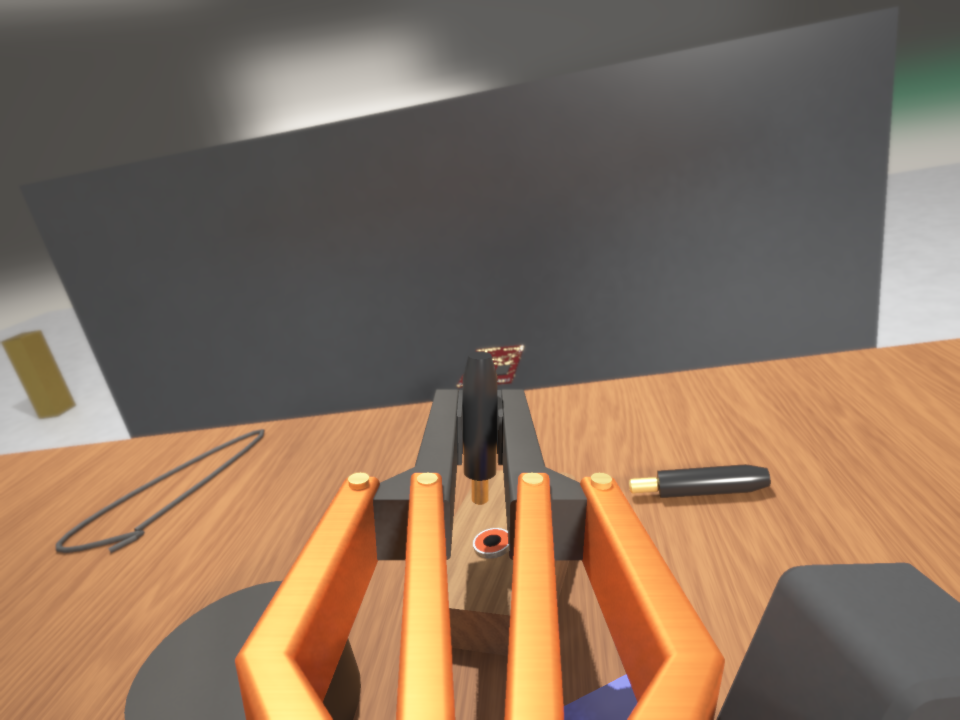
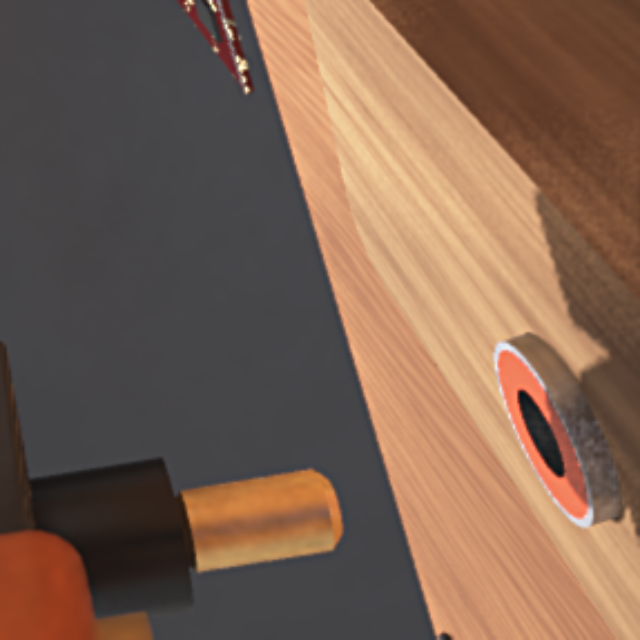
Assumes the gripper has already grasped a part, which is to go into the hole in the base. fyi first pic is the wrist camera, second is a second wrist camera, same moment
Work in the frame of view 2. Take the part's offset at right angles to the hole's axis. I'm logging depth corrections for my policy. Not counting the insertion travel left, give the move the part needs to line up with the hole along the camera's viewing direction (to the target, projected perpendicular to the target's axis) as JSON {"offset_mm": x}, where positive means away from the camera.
{"offset_mm": -2}

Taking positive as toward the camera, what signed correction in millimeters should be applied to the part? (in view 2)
+2 mm

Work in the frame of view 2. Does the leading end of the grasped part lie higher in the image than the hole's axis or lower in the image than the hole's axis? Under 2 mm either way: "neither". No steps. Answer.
neither

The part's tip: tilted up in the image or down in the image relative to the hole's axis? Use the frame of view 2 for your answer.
down

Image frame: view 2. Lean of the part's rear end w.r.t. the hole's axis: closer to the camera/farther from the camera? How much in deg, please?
closer, 5°

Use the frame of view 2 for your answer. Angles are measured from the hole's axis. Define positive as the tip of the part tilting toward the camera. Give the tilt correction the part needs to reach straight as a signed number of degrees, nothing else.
5

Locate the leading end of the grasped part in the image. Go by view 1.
(480, 501)

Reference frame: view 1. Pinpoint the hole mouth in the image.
(492, 540)

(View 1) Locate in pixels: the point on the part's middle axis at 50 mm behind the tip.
(480, 355)

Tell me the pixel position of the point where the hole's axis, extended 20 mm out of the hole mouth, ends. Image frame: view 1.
(481, 489)

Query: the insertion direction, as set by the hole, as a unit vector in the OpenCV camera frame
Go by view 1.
[0.18, 0.92, 0.36]

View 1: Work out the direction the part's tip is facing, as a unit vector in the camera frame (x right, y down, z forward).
[0.00, 0.94, 0.35]

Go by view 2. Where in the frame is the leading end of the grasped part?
(333, 507)

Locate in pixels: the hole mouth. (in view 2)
(541, 433)

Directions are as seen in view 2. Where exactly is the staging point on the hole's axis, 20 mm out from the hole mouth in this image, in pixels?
(257, 527)

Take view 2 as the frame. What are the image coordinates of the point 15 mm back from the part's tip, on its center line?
(119, 542)

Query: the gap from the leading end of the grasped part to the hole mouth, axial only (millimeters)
14 mm

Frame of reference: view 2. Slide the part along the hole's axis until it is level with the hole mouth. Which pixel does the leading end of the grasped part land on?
(535, 440)

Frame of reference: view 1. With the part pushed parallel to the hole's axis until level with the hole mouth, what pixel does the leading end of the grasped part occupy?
(487, 538)
